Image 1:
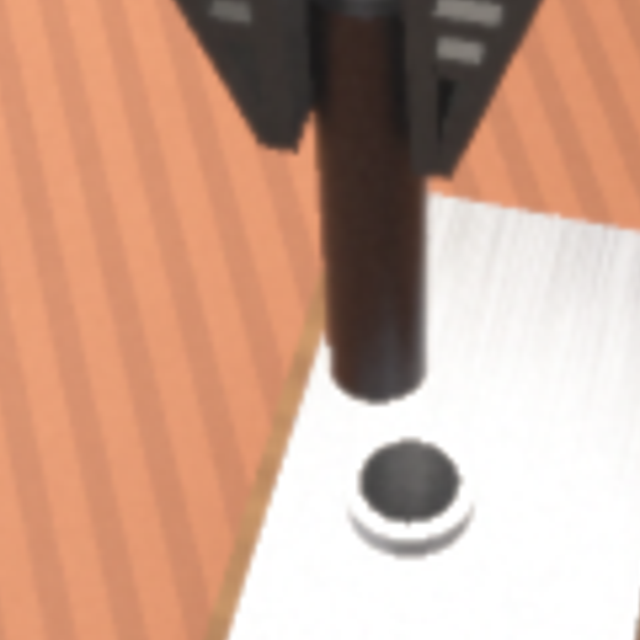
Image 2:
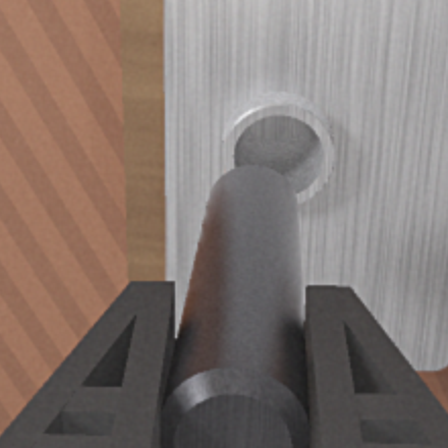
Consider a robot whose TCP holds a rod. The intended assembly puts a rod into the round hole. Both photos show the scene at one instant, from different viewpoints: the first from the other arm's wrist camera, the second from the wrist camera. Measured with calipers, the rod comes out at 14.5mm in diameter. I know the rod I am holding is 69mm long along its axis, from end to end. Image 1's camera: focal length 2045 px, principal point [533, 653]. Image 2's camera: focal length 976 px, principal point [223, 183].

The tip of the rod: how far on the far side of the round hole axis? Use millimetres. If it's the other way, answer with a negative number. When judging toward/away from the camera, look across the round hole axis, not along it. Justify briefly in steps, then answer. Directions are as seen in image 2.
Image 2: tip at [252, 205], round hole at [278, 157]
Image 1: tip at [379, 376], round hole at [409, 481]
Let g be the gap along the axis, d the offset away from image 2's camera, and s the offset to the right in image 2
s ≈ -4.6 mm
In image 2 it looks 7.4 mm out along the axis: 0.4 g + 0.92 d + 0.03 s = 7.4
In image 1 it looks 15.1 mm out along the axis: 0.55 g - 0.82 d - 0.14 s = 15.1
Solving: g = 23.4 mm, d = -2.0 mm
Answer: -2.0
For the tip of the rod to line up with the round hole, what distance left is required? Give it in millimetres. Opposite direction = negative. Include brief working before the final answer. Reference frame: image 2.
Tip at [252, 205], round hole at [278, 157]
Gap along the axis ≈ 23.3 mm
Pushed straight in, it lands at [252, 148]
Its miss has a component of 25.5 px left
Scale that way ≈ 5.52 px/mm
Offset = 25.5 / 5.52 = 4.6 mm
Answer: -4.6
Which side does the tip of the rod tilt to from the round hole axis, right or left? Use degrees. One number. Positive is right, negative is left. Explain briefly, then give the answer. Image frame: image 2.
Tip at [252, 205]
50 mm back along its center line: [240, 352]
If it were straight, that would be at [252, 400]
The difference has a component of 10.3 px left
At about 8.95 px/mm, that's 10.3 / 8.95 = 1.2 mm
Its rear end leans asin(1.2 / 50) = 1° that way, so its tip points right
Answer: 1
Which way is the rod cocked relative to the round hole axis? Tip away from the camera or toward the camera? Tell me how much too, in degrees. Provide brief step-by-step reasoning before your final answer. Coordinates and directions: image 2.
If it were straight, the rod would be seen about 26° from end-on
It's seen about 19° from end-on
Its rear end leans 26 - 19 = 7° toward the camera, so its tip points away from the camera
Answer: Away, 7 deg
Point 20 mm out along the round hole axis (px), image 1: [408, 405]
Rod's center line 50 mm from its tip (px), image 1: [370, 95]
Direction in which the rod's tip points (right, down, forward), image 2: [0.06, -0.30, 0.95]
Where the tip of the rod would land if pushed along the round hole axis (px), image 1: [382, 467]
